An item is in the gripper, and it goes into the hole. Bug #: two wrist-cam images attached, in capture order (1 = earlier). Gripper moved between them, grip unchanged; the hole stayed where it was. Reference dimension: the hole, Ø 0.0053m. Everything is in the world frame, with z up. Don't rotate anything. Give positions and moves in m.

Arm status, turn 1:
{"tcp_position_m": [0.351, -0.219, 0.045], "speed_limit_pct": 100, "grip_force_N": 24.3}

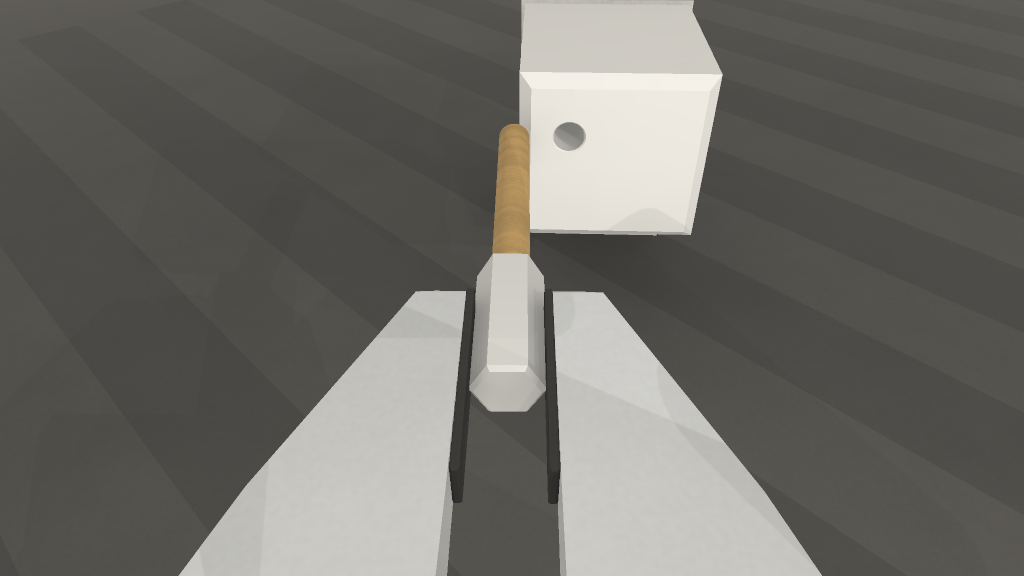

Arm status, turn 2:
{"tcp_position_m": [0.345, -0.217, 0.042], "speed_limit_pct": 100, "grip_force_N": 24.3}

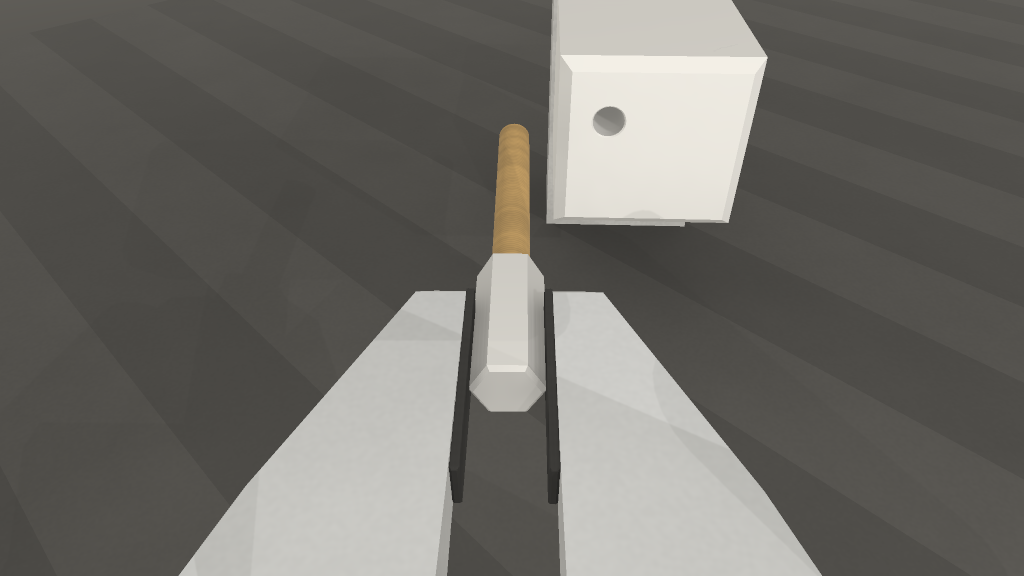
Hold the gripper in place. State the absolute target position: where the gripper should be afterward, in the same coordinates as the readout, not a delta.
[0.345, -0.217, 0.042]
